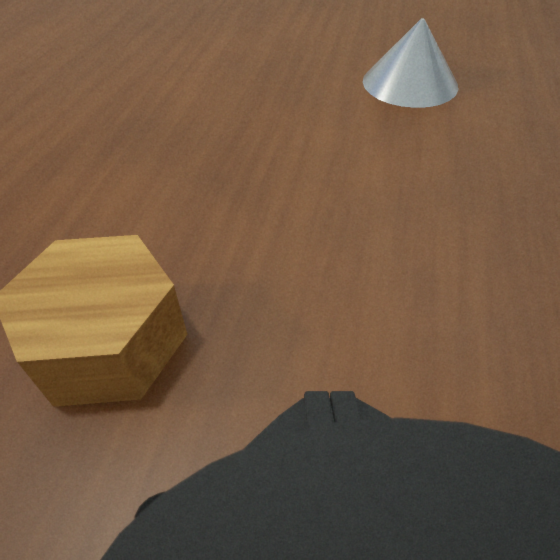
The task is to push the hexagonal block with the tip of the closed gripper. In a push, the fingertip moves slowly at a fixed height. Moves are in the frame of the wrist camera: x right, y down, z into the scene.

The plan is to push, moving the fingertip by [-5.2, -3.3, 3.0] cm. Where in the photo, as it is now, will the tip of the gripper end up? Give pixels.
[142, 269]

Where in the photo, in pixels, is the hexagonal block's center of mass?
[96, 317]

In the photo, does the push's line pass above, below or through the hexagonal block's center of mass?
Above it

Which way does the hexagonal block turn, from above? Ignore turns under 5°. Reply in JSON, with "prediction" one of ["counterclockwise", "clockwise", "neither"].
{"prediction": "counterclockwise"}
